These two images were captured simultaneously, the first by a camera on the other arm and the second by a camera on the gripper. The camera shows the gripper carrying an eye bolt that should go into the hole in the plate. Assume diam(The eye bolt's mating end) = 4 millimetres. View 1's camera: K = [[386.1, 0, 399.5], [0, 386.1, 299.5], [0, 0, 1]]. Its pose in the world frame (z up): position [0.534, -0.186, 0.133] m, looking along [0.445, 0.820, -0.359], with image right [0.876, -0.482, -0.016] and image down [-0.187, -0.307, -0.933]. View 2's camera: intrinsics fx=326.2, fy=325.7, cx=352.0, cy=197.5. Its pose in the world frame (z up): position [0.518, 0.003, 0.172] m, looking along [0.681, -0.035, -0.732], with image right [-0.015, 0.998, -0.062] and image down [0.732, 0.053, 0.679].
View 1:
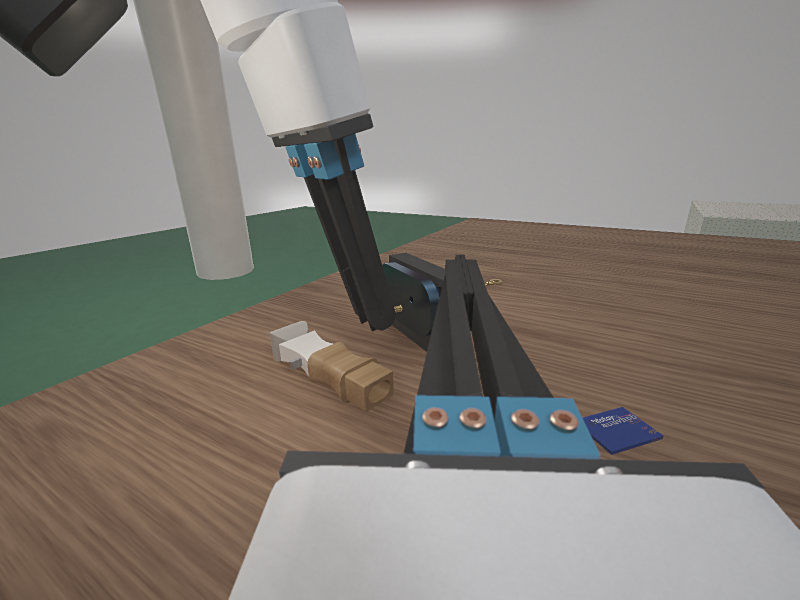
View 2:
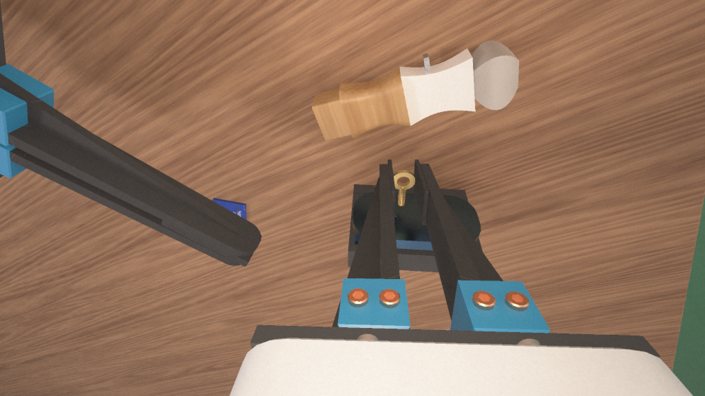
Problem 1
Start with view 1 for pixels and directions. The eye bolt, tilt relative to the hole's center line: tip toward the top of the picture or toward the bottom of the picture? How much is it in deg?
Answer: Unclear from this view: somewhere between 15 degrees up and 22 degrees down. A closer look or another angle would help.

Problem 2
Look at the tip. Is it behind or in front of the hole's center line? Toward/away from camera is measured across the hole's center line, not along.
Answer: behind

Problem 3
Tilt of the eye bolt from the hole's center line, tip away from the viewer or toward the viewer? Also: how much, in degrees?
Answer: Unclear from this view: somewhere between 0 degrees and 35 degrees away. A closer look or another angle would help.
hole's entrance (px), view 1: [411, 299]
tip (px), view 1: [401, 308]
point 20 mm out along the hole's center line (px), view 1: [384, 305]
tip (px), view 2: [401, 203]
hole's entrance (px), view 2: [393, 218]
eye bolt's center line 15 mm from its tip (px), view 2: [402, 185]
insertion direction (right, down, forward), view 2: [-0.01, 0.73, 0.68]
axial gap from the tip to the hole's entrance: 5.6 mm
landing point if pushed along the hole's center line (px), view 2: [400, 210]
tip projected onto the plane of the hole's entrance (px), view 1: [408, 306]

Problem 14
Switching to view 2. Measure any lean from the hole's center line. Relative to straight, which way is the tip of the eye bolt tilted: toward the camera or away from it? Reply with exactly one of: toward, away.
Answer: away

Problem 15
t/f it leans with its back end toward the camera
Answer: true

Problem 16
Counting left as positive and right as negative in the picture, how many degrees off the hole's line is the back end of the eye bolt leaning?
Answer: 3°
